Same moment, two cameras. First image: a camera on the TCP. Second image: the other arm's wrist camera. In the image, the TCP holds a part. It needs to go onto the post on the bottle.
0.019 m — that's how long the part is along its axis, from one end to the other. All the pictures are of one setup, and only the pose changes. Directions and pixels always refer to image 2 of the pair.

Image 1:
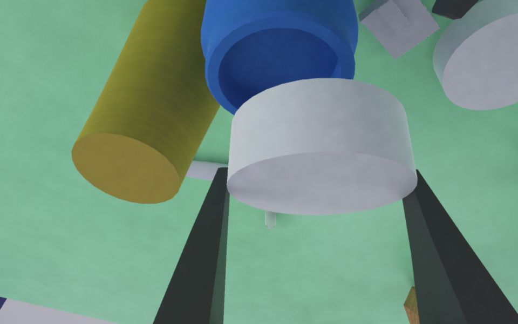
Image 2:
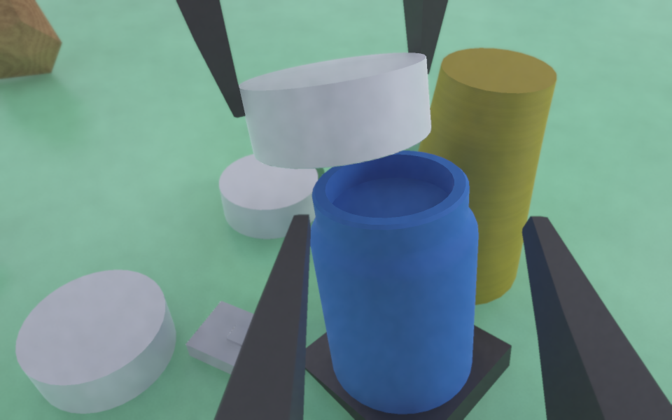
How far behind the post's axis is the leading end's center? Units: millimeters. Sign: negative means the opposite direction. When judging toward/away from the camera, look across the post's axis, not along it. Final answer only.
2.6
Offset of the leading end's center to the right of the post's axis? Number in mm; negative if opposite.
-12.4
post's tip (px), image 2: (388, 182)

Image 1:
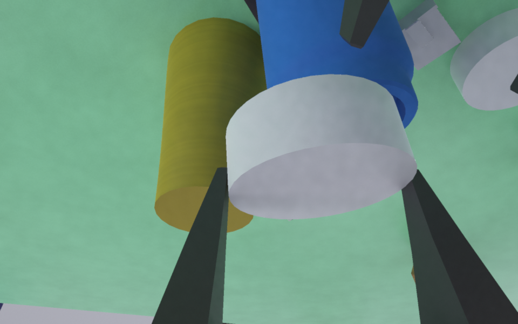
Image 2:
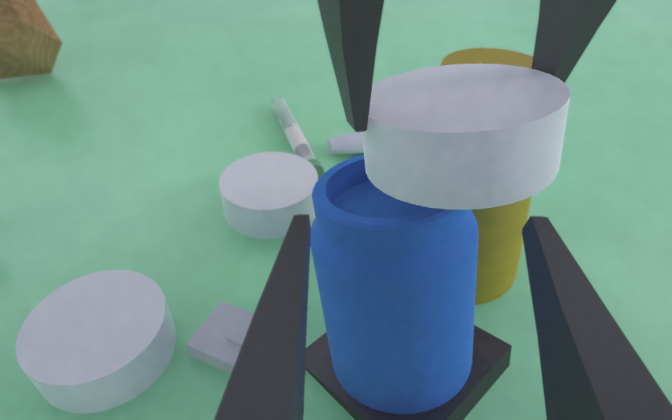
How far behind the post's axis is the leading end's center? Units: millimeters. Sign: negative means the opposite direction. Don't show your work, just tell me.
-3.0
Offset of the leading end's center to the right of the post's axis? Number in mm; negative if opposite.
19.5
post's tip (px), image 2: (388, 182)

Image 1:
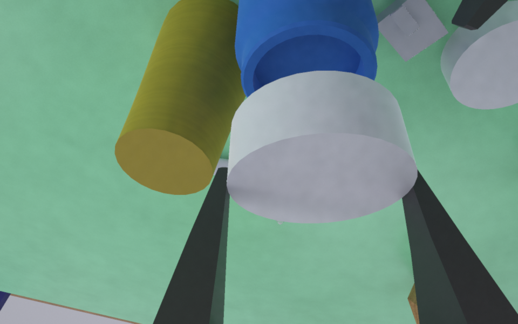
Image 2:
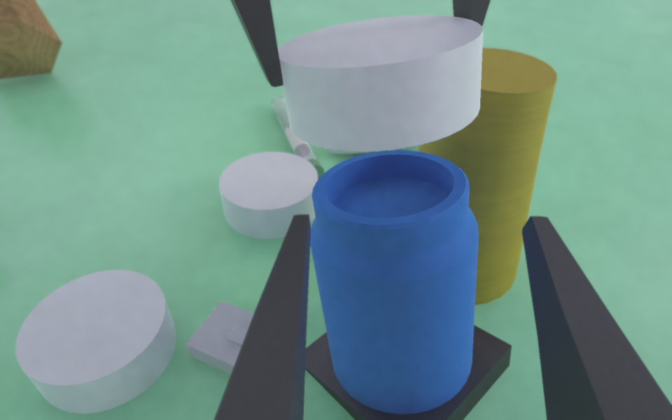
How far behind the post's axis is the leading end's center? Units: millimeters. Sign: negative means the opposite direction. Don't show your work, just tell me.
-0.3
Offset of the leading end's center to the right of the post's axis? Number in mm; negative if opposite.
-0.4
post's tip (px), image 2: (388, 182)

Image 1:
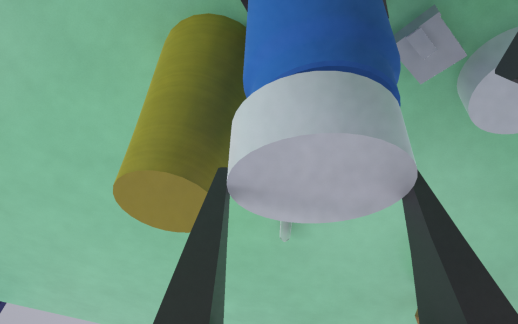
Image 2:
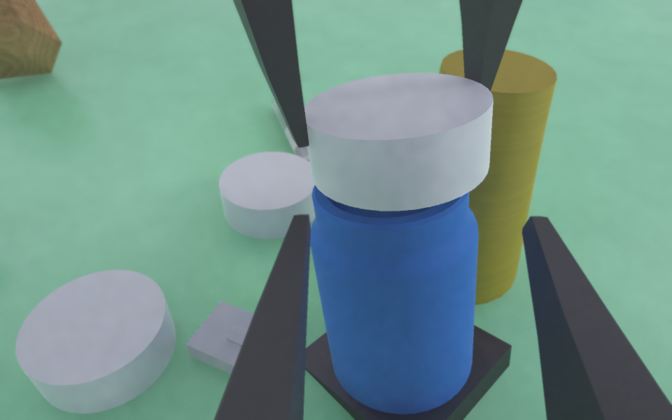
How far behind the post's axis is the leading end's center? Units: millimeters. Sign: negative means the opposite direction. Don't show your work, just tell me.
1.2
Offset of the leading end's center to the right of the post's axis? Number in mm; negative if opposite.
3.1
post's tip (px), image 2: (388, 182)
